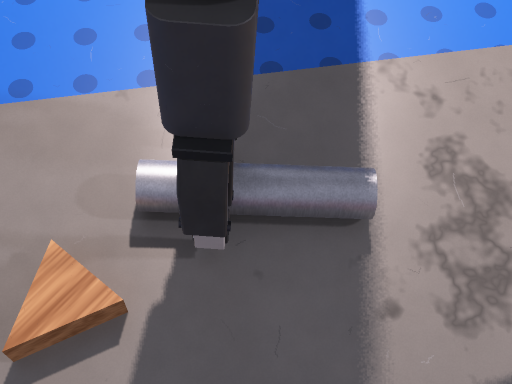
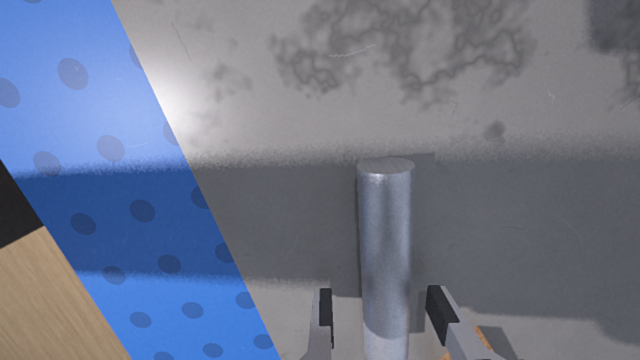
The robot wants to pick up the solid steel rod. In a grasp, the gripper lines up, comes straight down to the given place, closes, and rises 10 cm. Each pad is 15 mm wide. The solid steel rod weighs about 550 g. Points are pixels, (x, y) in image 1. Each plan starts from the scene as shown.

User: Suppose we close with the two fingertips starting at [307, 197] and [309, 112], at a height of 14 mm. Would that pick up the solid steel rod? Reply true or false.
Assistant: false

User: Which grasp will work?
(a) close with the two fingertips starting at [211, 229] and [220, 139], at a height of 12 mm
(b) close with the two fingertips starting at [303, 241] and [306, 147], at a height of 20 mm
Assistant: (a)

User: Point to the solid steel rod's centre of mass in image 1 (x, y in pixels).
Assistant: [256, 189]

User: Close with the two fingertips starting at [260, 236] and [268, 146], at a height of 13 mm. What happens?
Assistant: It's held firmly, and lifts cleanly.
